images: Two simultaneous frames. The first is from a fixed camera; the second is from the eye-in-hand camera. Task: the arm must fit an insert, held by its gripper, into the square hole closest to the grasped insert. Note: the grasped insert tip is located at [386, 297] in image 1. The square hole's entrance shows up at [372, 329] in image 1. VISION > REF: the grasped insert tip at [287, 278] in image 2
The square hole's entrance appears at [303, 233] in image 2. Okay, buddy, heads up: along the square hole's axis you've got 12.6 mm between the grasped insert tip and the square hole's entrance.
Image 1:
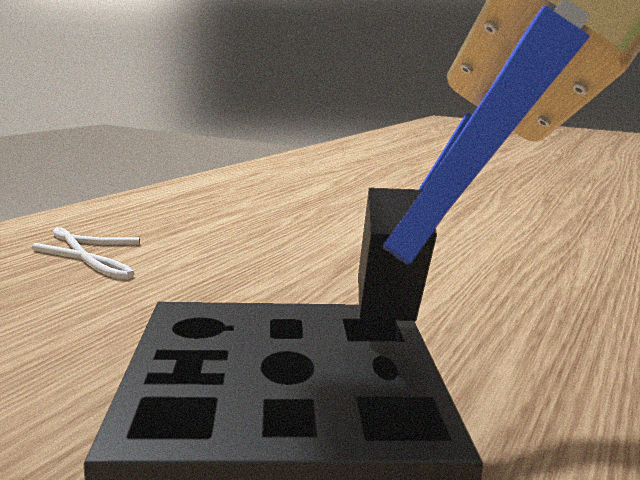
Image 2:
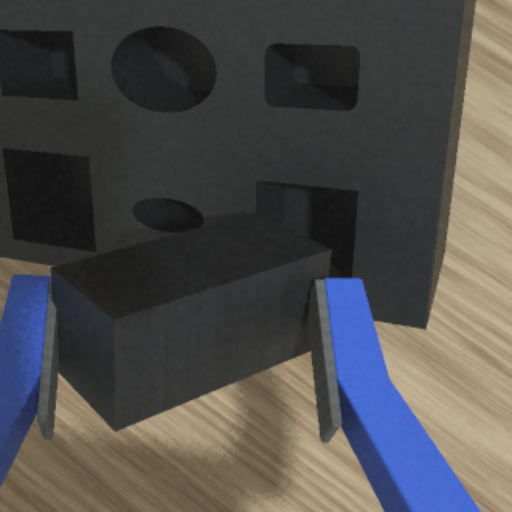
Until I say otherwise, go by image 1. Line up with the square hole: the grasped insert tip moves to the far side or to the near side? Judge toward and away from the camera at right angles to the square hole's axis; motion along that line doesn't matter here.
Near side
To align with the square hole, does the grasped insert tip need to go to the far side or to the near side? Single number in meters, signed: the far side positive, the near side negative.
-0.0009
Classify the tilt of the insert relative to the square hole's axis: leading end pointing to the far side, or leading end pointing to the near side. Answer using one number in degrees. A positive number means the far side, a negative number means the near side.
31
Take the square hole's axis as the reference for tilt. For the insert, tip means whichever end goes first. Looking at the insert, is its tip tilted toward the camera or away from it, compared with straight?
away
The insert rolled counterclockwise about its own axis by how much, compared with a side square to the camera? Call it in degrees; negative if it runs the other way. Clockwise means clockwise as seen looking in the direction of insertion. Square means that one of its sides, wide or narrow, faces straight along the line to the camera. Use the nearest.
11
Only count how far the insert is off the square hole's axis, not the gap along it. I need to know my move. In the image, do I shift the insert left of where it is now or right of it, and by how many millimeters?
Left of it, 4.3 mm
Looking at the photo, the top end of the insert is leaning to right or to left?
right
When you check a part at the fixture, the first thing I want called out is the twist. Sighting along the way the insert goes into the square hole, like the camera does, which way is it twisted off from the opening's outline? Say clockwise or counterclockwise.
clockwise
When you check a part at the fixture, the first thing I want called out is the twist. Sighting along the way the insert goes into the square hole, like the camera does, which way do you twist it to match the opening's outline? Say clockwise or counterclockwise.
counterclockwise
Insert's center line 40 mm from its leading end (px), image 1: [400, 221]
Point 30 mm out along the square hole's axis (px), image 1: [377, 251]
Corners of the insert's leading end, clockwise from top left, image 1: [358, 274], [412, 276], [416, 321], [359, 319]
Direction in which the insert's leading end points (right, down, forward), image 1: [-0.04, 0.67, 0.74]
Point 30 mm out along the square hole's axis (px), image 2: [259, 297]
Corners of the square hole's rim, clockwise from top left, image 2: [256, 180], [358, 190], [351, 286], [254, 271]
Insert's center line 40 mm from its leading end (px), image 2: [106, 339]
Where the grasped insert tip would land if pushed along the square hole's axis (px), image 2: [303, 252]
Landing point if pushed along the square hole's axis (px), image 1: [384, 329]
